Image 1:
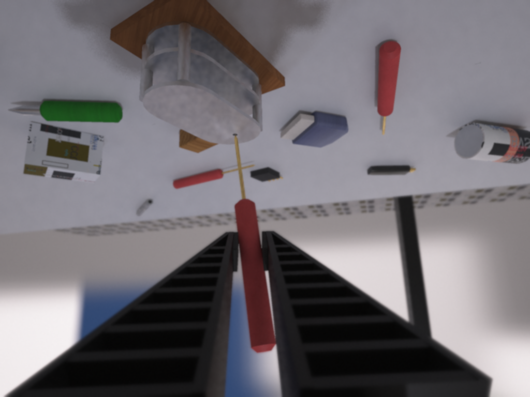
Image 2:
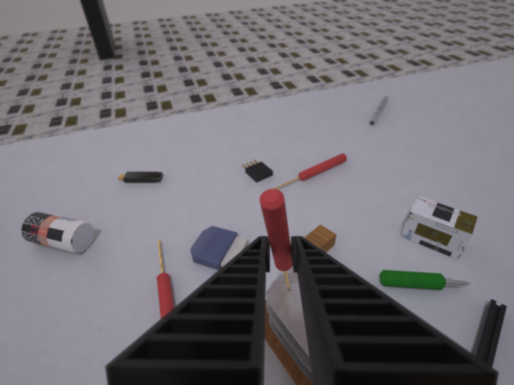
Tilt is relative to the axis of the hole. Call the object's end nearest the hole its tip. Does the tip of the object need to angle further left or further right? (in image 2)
Further left

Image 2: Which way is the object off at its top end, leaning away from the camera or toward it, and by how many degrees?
Toward the camera, 15°
